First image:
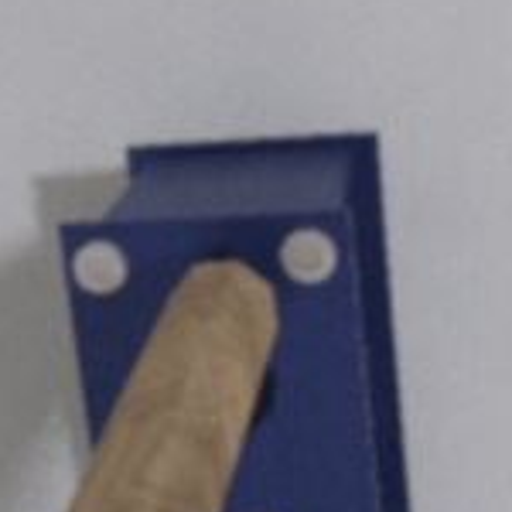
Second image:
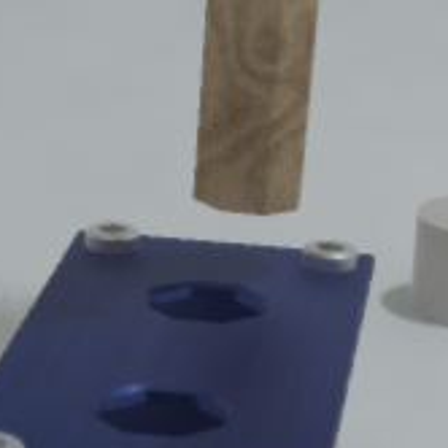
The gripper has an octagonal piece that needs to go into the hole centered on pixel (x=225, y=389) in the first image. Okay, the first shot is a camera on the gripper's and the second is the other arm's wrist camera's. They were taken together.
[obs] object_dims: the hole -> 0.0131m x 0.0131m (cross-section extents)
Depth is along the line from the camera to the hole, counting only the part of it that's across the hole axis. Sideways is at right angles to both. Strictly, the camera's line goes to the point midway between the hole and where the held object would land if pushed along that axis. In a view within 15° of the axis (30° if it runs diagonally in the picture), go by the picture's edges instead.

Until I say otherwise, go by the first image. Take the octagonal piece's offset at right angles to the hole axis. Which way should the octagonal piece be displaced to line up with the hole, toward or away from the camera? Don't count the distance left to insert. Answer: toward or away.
away
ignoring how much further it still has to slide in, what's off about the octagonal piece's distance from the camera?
it's too close
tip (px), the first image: (223, 311)
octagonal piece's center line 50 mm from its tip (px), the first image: (157, 477)
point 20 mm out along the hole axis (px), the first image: (198, 450)
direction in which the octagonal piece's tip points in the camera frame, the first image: [-0.08, -0.31, 0.95]
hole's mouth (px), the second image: (206, 301)
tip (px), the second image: (247, 198)
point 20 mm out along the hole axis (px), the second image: (212, 132)
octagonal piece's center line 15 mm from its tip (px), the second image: (257, 74)
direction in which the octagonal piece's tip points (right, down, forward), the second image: [-0.09, 0.86, 0.50]
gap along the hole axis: 9 mm
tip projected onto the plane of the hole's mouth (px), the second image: (244, 267)
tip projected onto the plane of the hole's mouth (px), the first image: (235, 289)
